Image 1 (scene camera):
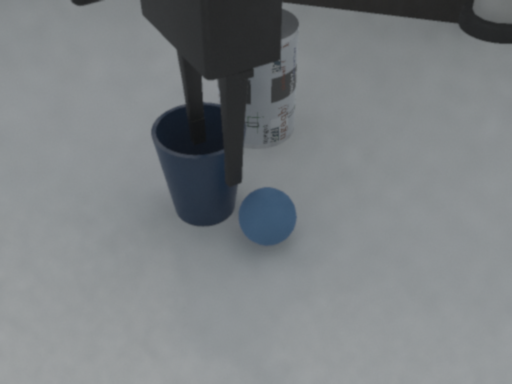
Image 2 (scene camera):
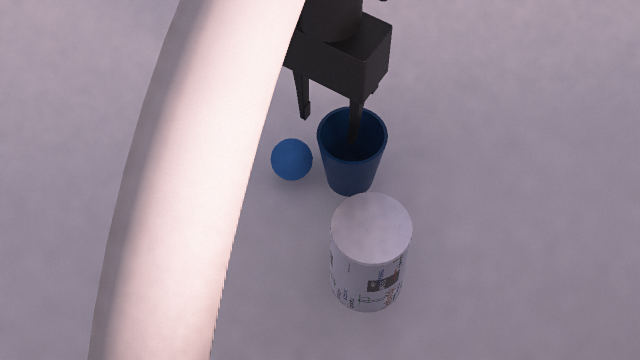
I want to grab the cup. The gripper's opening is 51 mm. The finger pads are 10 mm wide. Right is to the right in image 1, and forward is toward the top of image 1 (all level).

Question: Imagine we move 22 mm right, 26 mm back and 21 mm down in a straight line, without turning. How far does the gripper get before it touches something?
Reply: About 30 mm
